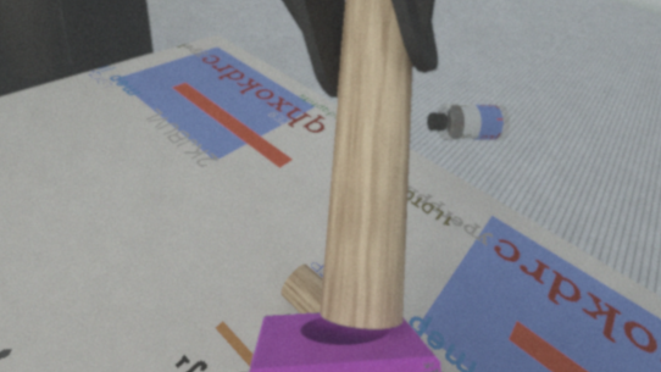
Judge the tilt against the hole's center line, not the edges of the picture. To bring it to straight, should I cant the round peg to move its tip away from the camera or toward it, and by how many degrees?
Tip away from the camera, 2°
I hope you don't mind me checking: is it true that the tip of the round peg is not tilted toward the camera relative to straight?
No
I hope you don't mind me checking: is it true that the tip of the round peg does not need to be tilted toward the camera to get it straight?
Yes
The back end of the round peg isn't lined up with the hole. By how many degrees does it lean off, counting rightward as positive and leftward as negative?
+6°
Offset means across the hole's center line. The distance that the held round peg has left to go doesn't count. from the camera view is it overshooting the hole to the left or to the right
to the right
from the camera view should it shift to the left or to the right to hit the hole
to the left
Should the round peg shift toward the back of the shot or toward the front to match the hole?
Toward the front
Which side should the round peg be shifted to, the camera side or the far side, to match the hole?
The camera side, 2.7 mm.
